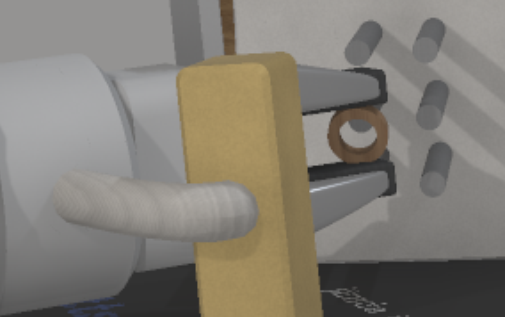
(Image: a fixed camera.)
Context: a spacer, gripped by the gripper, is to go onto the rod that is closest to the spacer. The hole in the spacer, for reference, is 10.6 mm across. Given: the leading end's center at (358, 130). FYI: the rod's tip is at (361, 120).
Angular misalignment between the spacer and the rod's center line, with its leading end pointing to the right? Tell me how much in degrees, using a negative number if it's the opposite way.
-1
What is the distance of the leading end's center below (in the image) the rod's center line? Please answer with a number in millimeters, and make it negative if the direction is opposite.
1.5
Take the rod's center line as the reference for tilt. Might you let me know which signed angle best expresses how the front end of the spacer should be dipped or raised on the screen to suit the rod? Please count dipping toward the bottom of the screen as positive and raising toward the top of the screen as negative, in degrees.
+14°
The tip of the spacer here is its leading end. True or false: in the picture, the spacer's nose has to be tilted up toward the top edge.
False
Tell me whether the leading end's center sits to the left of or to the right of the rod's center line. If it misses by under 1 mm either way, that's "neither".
neither
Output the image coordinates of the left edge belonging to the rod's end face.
(348, 119)
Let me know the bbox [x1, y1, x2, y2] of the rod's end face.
[348, 107, 374, 132]
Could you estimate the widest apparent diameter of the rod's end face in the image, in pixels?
26 px
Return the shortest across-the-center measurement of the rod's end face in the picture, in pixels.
25 px
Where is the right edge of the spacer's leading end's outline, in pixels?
(388, 130)
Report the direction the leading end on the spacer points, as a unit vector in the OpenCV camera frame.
[0.18, -0.30, 0.94]
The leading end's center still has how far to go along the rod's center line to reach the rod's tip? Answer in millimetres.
Unclear from nearly end-on: roughly 0 to 30 mm. A look from the side would help.
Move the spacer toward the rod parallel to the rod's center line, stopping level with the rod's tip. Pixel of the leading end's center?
(361, 125)
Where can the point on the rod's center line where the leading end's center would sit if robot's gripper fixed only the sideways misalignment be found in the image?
(358, 124)
